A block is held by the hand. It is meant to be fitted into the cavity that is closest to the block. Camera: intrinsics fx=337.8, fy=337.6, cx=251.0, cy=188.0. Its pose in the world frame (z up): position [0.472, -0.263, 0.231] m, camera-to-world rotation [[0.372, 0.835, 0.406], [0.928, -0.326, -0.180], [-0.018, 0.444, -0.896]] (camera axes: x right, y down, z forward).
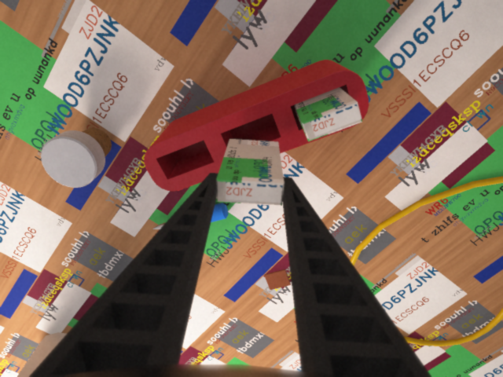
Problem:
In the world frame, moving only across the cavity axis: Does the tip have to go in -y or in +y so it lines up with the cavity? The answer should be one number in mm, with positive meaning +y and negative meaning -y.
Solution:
+0.3
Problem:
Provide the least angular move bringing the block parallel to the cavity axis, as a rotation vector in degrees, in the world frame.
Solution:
[0, 2, 0]
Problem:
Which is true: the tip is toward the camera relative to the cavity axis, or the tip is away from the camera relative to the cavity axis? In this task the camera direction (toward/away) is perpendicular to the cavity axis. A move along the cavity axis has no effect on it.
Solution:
away
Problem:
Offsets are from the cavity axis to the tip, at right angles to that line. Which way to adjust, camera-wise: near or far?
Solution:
Near.
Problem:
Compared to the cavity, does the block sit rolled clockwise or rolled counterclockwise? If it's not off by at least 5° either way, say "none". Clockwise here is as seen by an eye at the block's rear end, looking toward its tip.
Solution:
clockwise
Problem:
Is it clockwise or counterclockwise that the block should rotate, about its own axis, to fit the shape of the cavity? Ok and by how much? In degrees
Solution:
counterclockwise, 25°
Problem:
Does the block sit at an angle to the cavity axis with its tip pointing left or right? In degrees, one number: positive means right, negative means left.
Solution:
+1
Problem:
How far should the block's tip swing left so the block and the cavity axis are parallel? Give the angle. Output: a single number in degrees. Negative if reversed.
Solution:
+1
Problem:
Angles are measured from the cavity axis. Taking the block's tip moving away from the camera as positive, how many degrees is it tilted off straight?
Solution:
2°
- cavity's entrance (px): [250, 135]
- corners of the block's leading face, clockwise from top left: [231, 139], [276, 142], [275, 157], [230, 154]
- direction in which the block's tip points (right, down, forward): [0.03, -0.41, 0.91]
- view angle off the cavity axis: 17°
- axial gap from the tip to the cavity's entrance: 7.7 mm
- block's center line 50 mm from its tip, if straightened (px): [251, 191]
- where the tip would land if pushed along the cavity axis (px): [253, 143]
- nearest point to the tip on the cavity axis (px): [250, 139]
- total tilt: 2°
